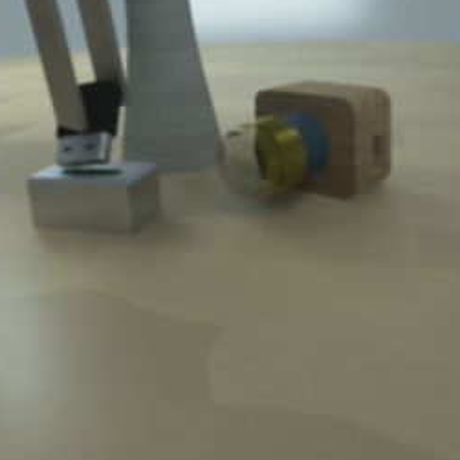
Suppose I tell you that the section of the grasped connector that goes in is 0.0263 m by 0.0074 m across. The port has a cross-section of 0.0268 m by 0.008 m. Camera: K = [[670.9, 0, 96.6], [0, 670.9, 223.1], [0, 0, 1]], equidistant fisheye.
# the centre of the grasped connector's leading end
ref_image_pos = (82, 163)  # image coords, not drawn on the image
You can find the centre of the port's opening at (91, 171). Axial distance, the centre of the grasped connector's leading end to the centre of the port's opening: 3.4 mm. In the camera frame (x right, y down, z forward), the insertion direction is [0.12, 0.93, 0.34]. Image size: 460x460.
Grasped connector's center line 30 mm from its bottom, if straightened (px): (72, 91)
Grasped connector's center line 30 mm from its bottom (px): (91, 95)

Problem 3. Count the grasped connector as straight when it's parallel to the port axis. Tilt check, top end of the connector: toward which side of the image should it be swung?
Left

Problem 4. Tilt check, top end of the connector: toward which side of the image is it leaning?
Right
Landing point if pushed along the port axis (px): (83, 171)

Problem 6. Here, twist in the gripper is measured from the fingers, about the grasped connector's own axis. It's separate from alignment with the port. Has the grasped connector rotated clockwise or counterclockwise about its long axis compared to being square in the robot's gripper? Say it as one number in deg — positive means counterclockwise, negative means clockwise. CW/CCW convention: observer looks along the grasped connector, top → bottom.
22

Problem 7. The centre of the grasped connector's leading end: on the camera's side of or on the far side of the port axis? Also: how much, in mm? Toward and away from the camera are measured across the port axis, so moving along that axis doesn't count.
Hard to tell from this view: somewhere between 4.0 mm to the camera's side and 8.0 mm to the far side. A closer look or another angle would help.

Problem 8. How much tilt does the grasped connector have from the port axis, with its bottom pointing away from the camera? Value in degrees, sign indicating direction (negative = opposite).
-31
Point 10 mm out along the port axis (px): (88, 148)
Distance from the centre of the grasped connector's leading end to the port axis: 3.9 mm
